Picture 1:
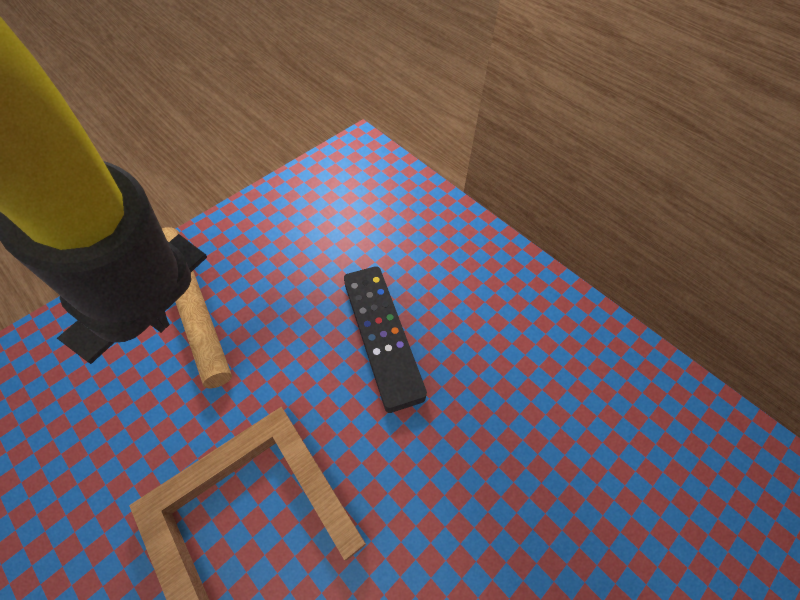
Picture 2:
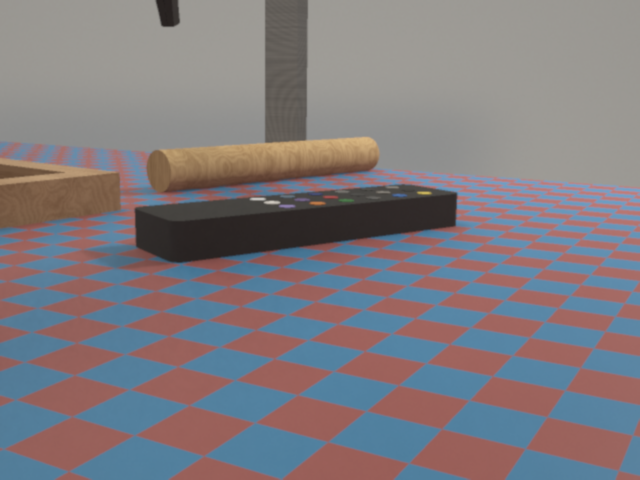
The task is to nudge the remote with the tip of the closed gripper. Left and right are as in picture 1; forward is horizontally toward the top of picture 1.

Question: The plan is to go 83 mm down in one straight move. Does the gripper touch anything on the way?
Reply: Yes.
